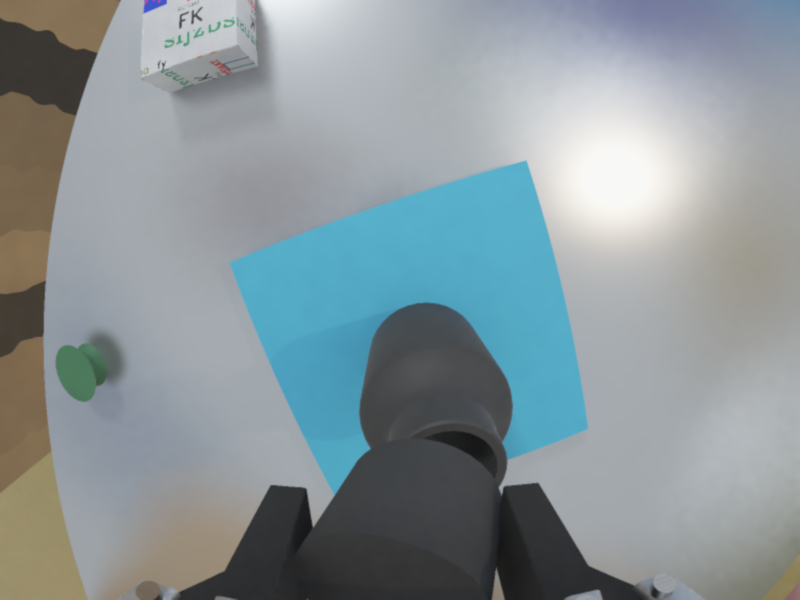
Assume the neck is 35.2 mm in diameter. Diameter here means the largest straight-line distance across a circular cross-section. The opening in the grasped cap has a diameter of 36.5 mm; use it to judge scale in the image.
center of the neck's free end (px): (448, 472)
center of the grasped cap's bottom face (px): (423, 502)
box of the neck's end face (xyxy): [390, 423, 505, 514]
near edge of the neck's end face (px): (442, 424)
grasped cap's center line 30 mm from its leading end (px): (389, 594)
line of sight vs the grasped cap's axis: 43 degrees
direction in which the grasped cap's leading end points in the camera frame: [0.26, -0.22, 0.94]
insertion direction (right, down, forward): [-0.01, -0.20, 0.98]
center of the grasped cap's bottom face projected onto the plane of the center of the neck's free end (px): (420, 467)
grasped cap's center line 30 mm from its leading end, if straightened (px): (431, 596)

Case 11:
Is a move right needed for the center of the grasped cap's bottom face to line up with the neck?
yes

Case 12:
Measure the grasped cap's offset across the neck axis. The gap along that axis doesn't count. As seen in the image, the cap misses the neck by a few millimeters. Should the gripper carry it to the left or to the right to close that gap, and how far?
To the right, 7.9 mm

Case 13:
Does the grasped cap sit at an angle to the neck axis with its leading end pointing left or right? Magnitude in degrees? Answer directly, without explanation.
right, 16 degrees

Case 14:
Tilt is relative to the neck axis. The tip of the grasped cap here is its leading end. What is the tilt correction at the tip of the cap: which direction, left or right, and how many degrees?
Left, 16°

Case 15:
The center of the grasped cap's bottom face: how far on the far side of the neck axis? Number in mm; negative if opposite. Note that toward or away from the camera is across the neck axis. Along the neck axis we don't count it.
-3.4

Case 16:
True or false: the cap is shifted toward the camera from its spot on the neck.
True
